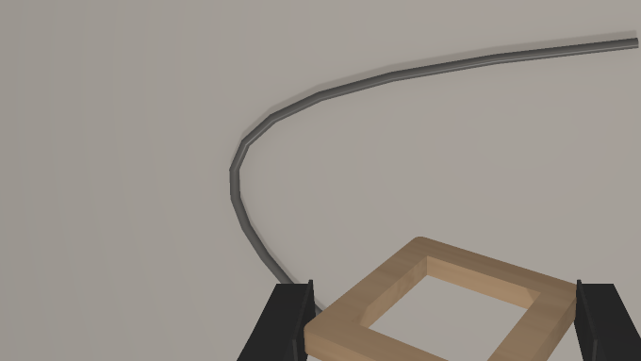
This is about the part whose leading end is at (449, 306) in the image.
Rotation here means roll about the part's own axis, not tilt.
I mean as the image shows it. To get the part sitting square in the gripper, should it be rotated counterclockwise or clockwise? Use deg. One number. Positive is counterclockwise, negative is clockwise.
+31
